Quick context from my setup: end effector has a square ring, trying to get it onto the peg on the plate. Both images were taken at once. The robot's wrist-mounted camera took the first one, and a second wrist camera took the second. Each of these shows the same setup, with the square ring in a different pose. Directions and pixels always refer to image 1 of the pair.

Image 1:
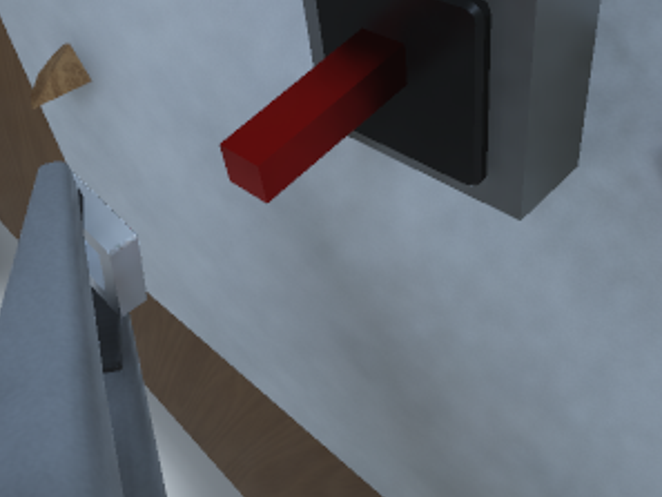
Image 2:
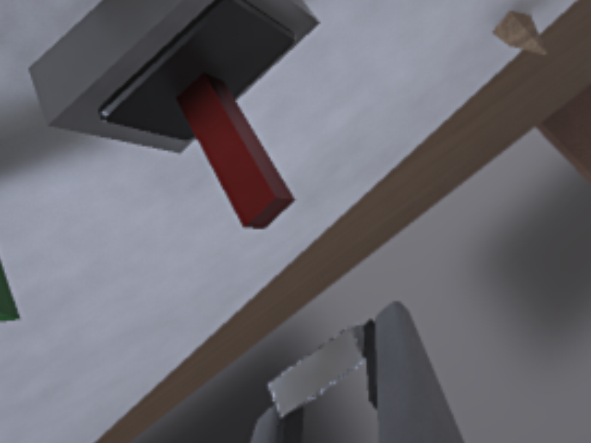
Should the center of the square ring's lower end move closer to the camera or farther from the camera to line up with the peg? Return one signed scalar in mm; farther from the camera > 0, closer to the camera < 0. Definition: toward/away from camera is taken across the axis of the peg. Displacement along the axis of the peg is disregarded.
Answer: 2.3

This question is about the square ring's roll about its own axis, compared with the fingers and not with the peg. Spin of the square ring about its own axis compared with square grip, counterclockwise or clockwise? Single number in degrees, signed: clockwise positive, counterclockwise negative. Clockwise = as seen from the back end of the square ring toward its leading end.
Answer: 9

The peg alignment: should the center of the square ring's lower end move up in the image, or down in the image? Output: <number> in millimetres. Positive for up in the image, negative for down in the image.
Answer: -6.3

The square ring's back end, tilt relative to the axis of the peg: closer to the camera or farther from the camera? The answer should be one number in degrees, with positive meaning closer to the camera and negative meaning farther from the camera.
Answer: 4

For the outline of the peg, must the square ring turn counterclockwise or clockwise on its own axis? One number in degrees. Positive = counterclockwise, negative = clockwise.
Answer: 9
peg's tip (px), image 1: [243, 174]
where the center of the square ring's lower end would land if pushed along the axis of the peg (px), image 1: [223, 143]
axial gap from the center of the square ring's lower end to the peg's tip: 26.3 mm

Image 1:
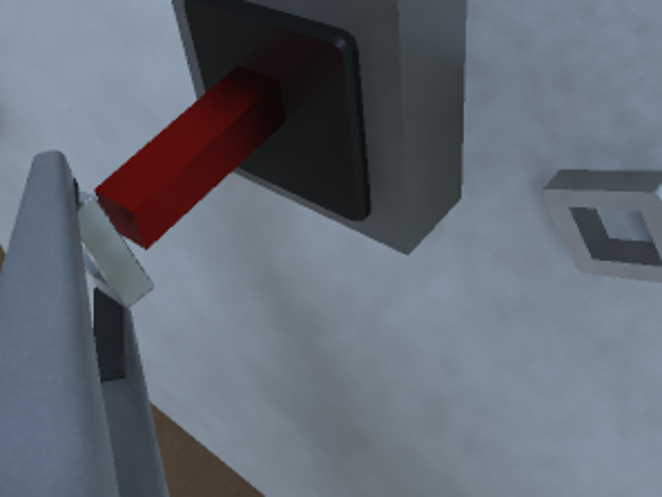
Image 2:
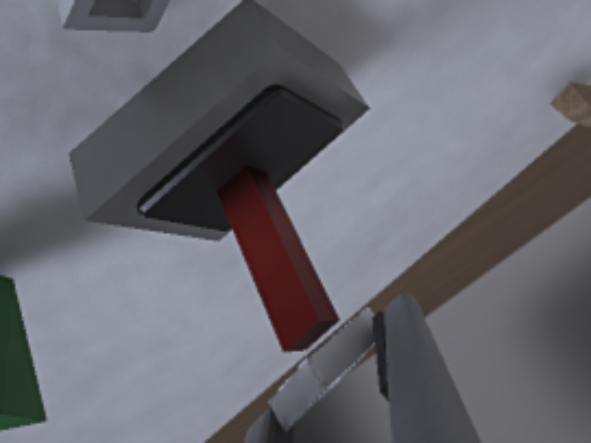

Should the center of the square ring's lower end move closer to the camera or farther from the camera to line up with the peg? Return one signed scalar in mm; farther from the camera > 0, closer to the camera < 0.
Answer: 0.3

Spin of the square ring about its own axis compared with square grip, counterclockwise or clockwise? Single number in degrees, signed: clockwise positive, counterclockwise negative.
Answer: -31

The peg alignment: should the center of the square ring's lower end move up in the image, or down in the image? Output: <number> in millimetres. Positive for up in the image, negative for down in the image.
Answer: 0.7

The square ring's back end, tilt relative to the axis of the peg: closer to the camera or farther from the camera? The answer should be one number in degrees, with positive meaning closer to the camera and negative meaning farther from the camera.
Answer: -9

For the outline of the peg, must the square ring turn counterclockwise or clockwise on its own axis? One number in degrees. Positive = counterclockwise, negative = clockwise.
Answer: -32
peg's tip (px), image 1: [120, 220]
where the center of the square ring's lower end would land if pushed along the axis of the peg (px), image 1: [123, 222]
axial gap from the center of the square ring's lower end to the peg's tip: 3.3 mm
